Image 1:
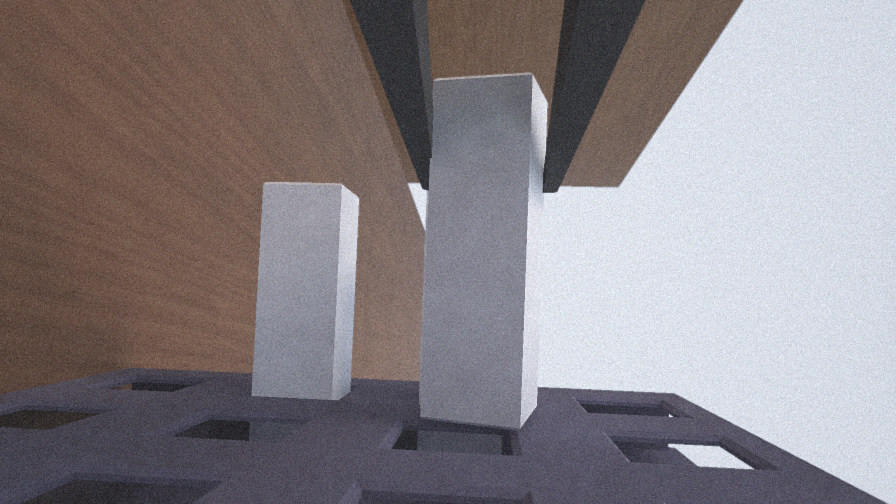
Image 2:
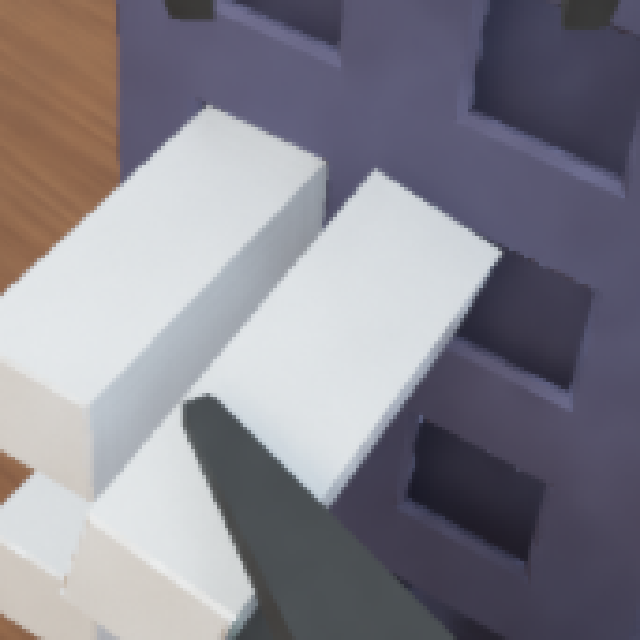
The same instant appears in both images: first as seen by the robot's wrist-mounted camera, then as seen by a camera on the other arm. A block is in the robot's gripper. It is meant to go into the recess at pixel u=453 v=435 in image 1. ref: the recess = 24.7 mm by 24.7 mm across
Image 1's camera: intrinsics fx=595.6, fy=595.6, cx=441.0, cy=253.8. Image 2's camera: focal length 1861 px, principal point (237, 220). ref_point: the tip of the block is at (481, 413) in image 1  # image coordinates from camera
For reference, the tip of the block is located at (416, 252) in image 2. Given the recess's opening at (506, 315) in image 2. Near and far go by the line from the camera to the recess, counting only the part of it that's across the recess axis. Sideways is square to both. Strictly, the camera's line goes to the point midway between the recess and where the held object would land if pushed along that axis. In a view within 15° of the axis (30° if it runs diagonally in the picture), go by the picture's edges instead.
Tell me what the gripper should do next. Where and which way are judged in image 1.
Tilt the block's tail end 3 deg further from the camera, pivoting on its tip. Roll it 14 deg anticlockwise, as seen from its tail end. Move the block 6.1 mm to the left and 15.8 mm nearer to the camera. Then slide it straight in.

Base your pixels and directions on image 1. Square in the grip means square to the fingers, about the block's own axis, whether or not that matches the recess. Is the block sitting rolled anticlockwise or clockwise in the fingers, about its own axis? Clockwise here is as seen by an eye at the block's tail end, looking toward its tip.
Clockwise

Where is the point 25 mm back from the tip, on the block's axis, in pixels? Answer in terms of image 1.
(485, 308)

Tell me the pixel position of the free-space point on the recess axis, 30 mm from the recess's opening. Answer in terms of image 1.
(458, 293)

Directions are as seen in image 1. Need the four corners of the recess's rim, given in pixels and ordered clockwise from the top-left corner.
(403, 420), (509, 425), (514, 453), (386, 446)

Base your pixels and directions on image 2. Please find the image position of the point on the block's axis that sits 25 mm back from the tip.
(338, 353)

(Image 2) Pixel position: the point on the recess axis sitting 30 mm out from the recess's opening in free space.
(408, 438)

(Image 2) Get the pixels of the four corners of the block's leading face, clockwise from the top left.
(379, 172), (498, 249), (451, 328), (340, 254)

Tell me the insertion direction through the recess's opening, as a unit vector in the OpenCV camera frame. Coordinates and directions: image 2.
[0.56, -0.57, 0.60]

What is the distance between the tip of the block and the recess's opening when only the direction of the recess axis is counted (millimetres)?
1.7

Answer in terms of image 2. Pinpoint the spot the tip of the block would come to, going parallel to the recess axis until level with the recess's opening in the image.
(422, 245)

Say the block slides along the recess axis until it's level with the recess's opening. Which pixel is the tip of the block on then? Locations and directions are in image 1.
(481, 420)
